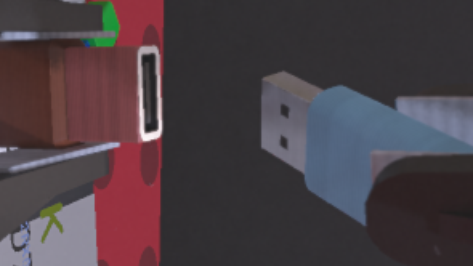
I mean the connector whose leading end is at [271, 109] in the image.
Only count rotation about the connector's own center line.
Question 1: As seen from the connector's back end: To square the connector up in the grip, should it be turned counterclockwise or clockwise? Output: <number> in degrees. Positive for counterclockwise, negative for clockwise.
-3

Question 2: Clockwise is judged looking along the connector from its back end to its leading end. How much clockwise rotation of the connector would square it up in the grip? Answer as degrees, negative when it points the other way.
+3
